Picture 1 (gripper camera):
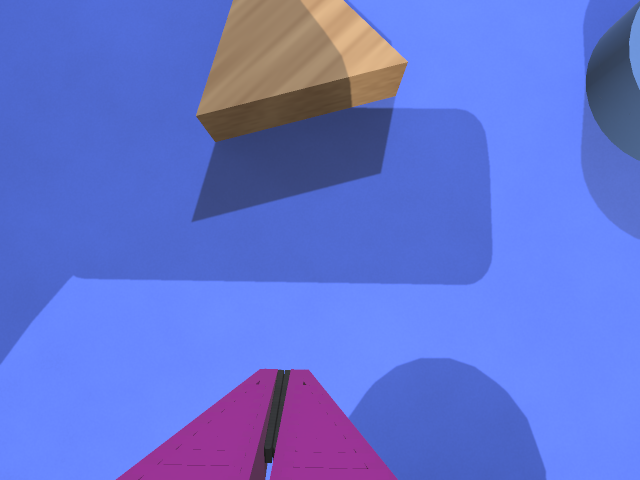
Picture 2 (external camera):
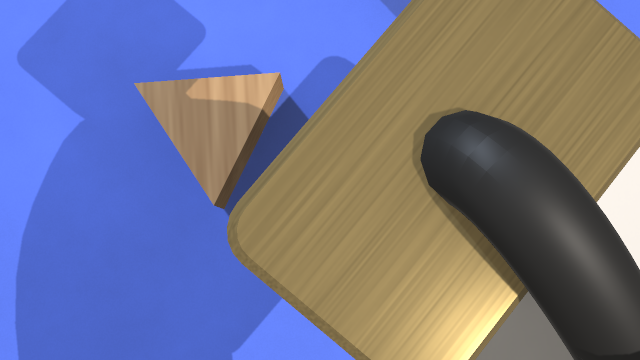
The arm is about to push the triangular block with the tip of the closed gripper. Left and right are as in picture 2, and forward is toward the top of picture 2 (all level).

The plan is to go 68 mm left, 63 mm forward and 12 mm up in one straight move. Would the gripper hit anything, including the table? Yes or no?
No
